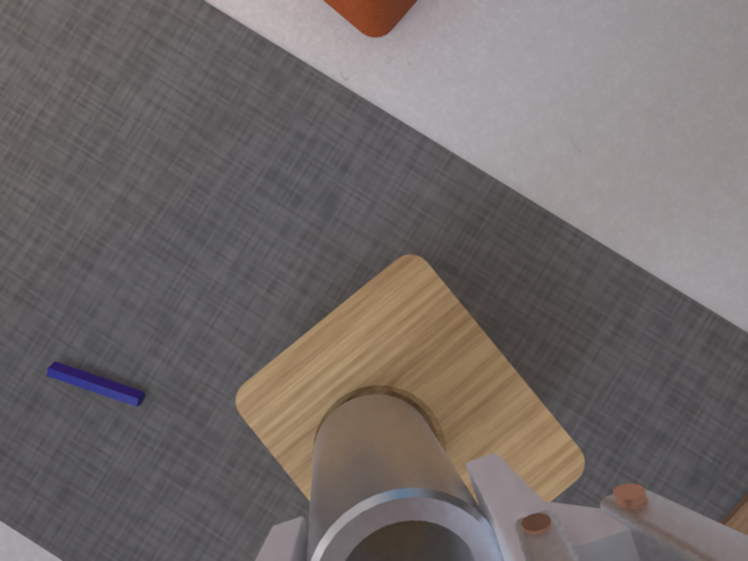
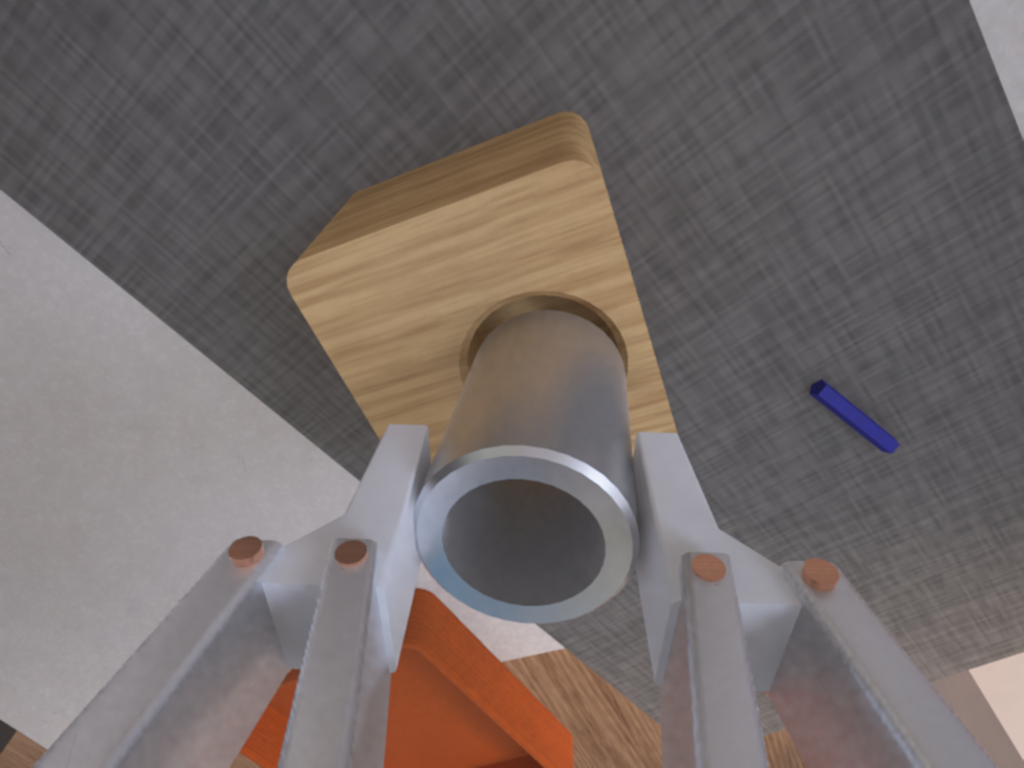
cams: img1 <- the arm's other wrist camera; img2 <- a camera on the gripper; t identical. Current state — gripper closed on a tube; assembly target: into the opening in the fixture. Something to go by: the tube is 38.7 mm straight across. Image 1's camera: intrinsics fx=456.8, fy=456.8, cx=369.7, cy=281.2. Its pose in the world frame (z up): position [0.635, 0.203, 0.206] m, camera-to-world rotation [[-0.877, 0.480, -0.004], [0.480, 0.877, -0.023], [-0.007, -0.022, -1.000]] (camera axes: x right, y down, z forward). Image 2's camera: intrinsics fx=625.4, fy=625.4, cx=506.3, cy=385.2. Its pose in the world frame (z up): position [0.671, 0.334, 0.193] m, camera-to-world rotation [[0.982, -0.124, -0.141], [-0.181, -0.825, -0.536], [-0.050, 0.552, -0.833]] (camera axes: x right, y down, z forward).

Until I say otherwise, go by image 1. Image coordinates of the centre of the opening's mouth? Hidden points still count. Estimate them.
x=379, y=452
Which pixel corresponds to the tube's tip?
x=374, y=454
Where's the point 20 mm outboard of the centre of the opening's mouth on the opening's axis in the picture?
x=380, y=476
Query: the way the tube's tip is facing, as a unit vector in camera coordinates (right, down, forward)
[-0.10, -0.05, 0.99]
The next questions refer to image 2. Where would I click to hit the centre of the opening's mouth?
x=542, y=368
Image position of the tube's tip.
x=548, y=382
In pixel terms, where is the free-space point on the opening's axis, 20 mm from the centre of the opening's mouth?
x=542, y=414
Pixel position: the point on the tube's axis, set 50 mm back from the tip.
x=528, y=507
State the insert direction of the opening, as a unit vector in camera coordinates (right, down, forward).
[0.05, -0.55, 0.83]
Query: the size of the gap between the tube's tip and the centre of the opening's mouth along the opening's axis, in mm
4.5 mm
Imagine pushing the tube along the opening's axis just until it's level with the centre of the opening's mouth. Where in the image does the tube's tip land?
x=548, y=372
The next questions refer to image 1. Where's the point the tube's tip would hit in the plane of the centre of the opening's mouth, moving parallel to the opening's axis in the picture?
x=374, y=449
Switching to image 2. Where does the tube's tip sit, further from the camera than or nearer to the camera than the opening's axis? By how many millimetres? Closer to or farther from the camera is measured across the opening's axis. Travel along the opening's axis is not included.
Further, 1.3 mm
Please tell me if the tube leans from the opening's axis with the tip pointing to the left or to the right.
Right
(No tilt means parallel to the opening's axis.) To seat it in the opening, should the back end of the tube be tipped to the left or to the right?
right
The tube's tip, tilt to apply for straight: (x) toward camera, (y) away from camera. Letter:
x
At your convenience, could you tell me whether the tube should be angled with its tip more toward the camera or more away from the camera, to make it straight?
Toward
